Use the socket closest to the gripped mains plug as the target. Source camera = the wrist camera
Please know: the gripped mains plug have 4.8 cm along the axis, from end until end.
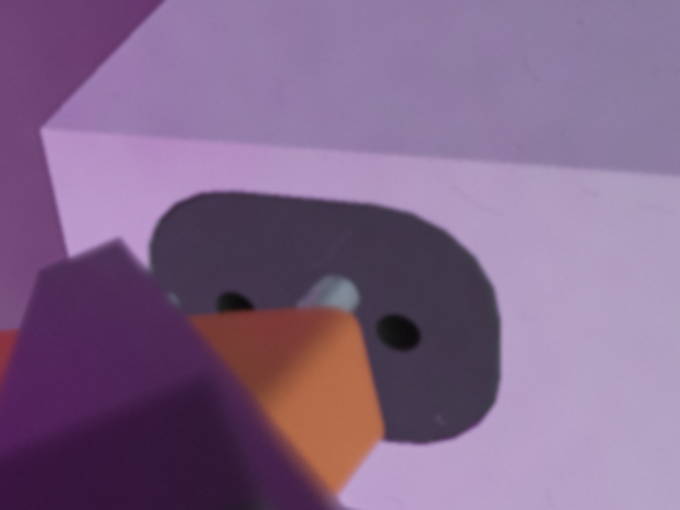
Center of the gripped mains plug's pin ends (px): [248, 301]
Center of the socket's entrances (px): [314, 320]
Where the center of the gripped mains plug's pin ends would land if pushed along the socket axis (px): [310, 215]
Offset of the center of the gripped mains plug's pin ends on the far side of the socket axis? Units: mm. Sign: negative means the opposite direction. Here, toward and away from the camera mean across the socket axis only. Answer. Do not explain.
-12
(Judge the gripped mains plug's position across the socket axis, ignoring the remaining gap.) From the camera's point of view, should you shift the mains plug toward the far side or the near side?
The far side
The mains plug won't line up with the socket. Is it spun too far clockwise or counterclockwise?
It's spun 13° too far counterclockwise.
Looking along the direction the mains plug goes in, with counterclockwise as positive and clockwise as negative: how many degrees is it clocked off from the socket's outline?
13°
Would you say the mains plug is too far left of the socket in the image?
Yes
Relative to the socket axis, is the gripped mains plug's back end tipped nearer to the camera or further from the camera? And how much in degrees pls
9° nearer
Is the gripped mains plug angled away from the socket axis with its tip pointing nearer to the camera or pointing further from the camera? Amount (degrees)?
9° further
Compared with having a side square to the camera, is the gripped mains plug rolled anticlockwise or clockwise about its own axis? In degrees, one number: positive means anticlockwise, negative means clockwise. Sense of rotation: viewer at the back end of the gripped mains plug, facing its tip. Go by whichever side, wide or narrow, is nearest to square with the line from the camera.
-36
